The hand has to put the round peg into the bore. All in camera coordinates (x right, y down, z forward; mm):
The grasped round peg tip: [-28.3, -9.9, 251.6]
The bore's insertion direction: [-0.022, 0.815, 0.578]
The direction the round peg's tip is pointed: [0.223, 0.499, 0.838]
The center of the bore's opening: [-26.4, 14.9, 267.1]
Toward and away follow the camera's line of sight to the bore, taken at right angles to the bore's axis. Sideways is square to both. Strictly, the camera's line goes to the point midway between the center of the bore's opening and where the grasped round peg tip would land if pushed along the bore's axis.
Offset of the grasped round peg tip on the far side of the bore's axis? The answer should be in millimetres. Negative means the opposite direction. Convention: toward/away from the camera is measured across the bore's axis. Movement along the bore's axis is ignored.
2
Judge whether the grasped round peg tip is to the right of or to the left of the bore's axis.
left
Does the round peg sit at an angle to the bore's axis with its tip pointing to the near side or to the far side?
far side
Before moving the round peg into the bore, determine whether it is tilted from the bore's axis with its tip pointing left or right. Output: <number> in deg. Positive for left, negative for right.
-17
